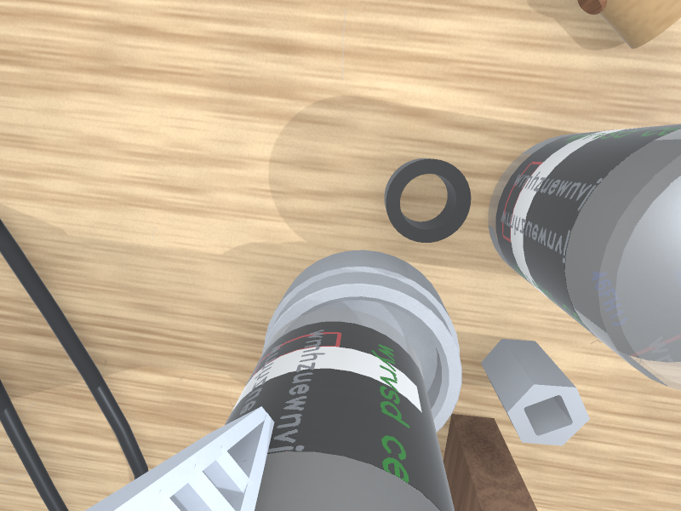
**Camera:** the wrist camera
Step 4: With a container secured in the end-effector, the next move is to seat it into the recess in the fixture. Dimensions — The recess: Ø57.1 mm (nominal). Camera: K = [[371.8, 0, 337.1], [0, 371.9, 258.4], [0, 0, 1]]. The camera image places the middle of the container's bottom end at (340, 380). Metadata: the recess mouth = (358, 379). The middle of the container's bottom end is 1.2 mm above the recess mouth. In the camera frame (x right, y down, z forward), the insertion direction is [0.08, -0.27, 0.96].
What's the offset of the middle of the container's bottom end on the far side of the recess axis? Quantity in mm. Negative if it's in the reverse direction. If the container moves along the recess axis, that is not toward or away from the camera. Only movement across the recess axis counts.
1

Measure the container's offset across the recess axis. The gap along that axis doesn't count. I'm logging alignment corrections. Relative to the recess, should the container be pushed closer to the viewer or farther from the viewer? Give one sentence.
It should be pushed closer to the viewer.

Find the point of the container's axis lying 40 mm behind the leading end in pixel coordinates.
(327, 479)

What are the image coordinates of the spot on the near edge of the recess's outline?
(366, 302)

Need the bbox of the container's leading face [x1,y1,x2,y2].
[266, 311, 416, 442]

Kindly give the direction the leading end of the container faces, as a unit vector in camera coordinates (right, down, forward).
[0.09, -0.28, 0.96]

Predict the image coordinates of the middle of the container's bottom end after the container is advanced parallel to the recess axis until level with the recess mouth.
(340, 378)

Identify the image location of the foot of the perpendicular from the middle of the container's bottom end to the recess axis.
(358, 381)

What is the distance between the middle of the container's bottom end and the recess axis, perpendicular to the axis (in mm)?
6 mm
